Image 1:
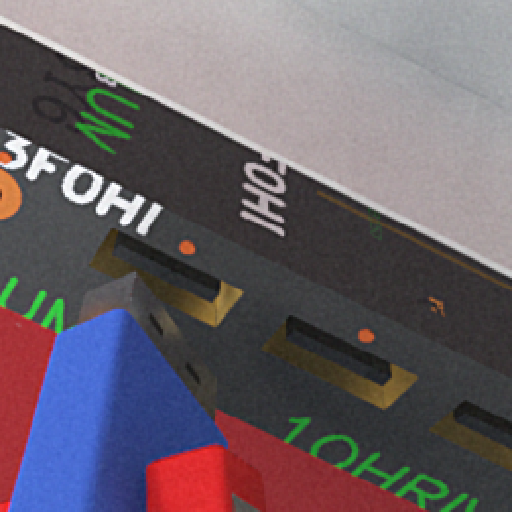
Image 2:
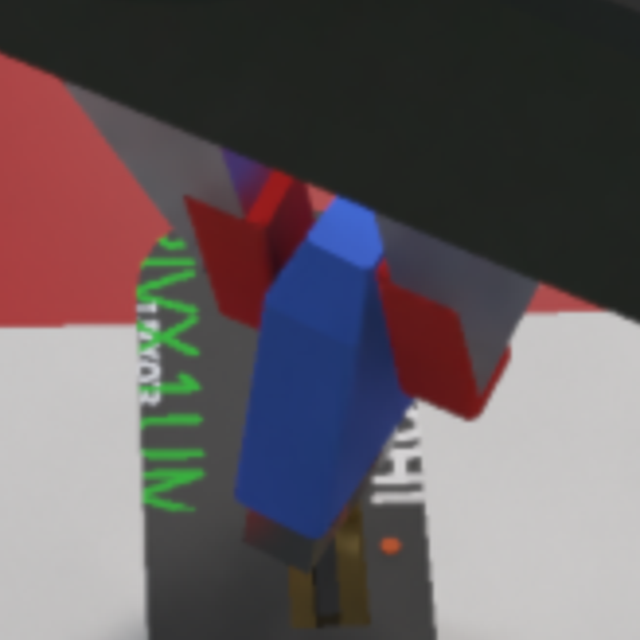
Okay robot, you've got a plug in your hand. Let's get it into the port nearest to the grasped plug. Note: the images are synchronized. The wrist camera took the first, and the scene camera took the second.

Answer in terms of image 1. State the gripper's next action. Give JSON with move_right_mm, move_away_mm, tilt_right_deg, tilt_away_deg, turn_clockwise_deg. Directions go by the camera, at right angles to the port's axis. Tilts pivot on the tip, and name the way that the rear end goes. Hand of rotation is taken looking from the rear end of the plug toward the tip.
{"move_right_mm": 0.4, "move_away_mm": -0.8, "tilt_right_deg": -2, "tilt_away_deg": 5, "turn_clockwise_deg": -31}
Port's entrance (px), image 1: (165, 278)
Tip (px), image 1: (151, 335)
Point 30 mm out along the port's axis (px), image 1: (128, 472)
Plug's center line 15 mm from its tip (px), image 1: (138, 427)
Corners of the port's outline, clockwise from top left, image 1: (112, 227), (244, 291), (215, 327), (87, 265)
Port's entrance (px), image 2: (325, 549)
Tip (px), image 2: (319, 495)
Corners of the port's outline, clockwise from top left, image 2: (282, 475), (359, 472), (370, 625), (291, 628)
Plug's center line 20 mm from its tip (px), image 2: (341, 378)
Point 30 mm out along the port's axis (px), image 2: (330, 376)
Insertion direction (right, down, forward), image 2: [-0.05, 0.52, 0.85]
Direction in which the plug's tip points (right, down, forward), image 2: [-0.15, 0.52, 0.84]
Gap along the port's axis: 9.7 mm
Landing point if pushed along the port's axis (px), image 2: (317, 549)
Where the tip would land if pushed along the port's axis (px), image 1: (161, 281)

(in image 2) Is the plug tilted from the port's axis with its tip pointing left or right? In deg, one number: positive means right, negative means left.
-6

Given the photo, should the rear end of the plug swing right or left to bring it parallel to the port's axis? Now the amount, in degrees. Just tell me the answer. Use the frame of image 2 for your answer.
6 degrees left
